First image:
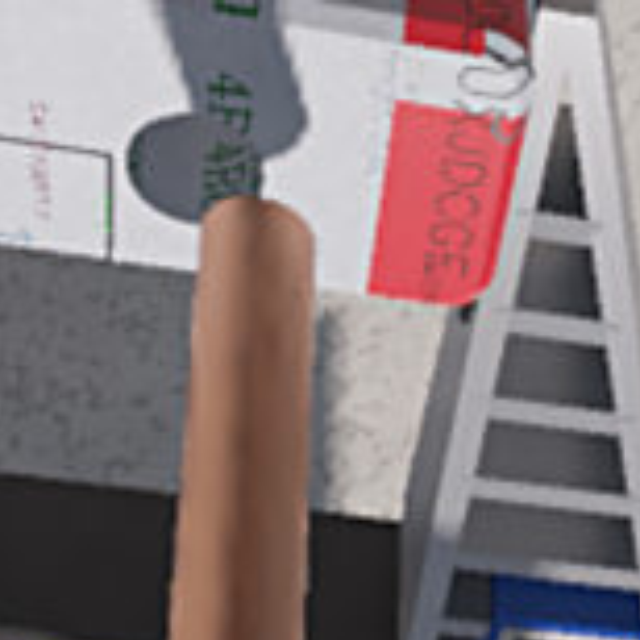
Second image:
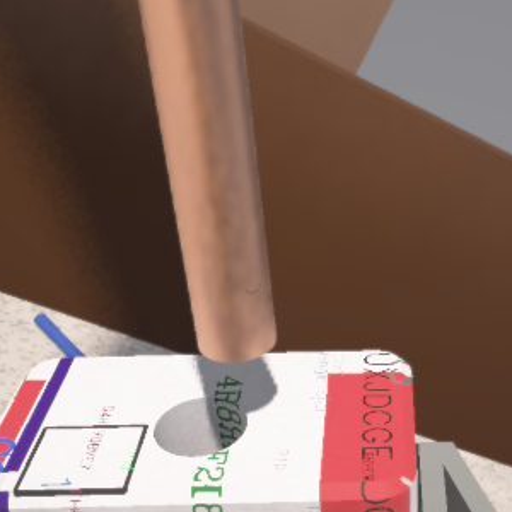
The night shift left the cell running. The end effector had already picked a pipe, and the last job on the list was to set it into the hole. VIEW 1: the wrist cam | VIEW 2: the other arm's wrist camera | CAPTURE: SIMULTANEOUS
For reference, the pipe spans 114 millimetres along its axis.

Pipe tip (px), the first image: (258, 242)
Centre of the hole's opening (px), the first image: (195, 171)
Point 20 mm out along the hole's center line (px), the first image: (180, 368)
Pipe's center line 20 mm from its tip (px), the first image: (246, 452)
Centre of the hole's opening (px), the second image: (201, 425)
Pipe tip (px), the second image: (237, 340)
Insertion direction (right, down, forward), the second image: [0.01, 0.83, 0.56]
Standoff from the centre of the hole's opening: 9.6 mm
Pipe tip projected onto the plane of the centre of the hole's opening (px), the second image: (247, 408)
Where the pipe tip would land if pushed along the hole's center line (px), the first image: (263, 150)
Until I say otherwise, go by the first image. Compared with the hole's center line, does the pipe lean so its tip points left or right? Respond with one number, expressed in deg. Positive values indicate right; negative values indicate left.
0
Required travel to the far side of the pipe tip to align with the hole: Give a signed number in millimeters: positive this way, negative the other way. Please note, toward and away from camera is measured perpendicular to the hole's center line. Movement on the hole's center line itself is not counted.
+2.8
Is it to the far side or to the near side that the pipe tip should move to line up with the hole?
Far side
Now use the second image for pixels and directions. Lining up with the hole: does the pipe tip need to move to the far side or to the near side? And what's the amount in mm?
Near side, 1.6 mm
